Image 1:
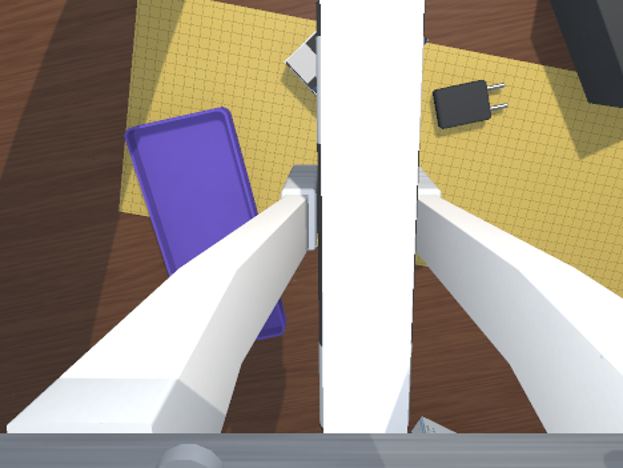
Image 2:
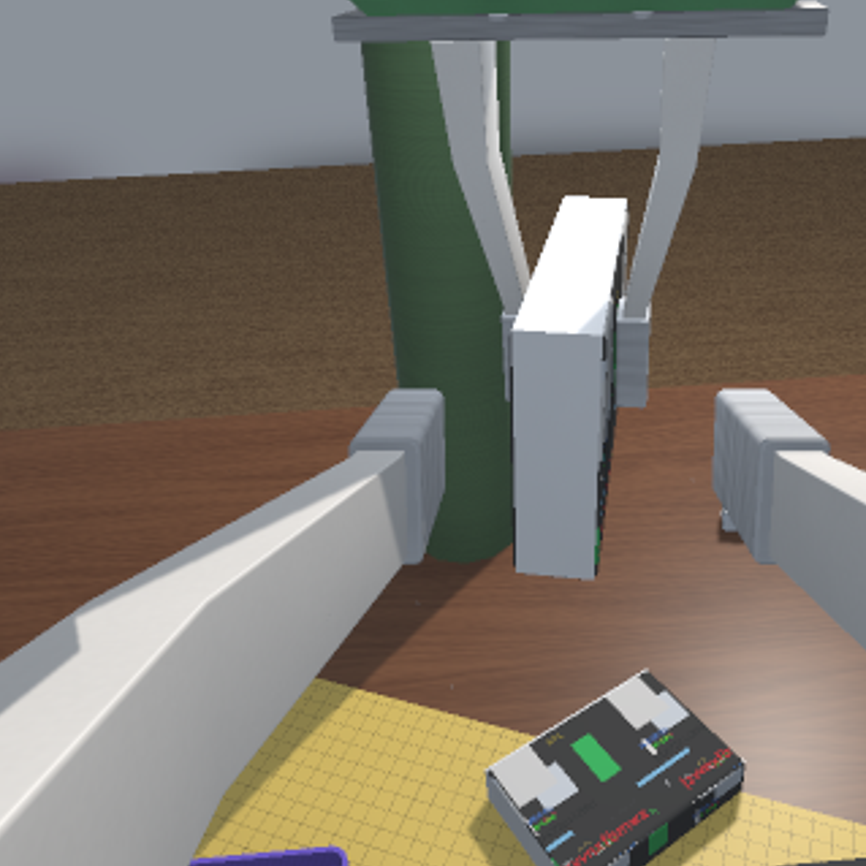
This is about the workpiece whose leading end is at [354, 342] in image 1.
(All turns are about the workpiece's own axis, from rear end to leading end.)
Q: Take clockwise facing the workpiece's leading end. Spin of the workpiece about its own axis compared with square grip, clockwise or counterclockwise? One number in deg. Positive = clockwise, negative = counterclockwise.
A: 2
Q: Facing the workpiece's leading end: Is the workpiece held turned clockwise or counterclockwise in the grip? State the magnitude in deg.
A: Clockwise, 2°
